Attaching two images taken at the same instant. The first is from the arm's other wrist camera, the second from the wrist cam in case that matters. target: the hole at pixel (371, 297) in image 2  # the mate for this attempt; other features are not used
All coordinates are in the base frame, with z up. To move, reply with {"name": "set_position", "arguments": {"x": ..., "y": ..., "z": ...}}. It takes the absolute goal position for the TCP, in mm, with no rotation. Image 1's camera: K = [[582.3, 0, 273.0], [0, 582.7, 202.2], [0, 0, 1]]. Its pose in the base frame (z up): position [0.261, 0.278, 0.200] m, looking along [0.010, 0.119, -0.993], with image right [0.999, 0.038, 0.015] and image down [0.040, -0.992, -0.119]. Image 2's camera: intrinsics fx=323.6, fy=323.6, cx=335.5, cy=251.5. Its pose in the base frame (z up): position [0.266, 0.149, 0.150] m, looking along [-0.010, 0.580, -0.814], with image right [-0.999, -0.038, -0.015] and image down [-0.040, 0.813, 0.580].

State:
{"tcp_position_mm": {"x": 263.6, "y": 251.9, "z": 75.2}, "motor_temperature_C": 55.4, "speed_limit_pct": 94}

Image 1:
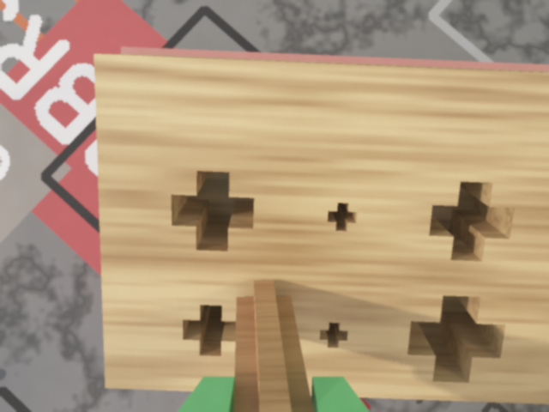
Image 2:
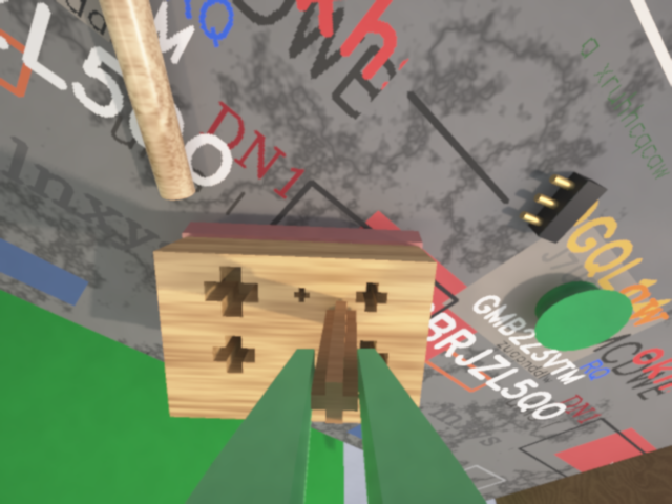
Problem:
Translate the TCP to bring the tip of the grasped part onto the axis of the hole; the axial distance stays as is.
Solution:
{"name": "set_position", "arguments": {"x": 248.9, "y": 243.4, "z": 71.9}}
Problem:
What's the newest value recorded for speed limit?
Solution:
94%
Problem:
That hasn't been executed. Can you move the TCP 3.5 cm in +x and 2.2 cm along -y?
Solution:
{"name": "set_position", "arguments": {"x": 298.6, "y": 229.9, "z": 75.2}}
